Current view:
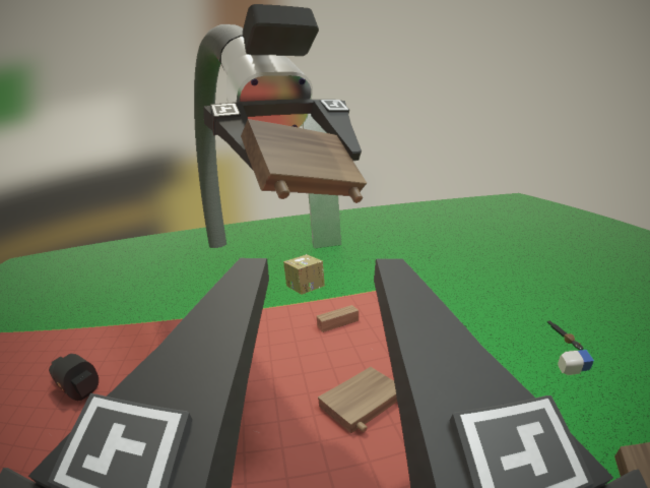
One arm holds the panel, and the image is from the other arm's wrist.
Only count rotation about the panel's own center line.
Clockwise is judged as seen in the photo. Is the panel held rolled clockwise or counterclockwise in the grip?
Clockwise

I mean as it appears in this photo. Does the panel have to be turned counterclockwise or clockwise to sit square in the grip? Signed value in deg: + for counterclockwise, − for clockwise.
16

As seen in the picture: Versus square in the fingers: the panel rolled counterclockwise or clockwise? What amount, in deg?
16° clockwise
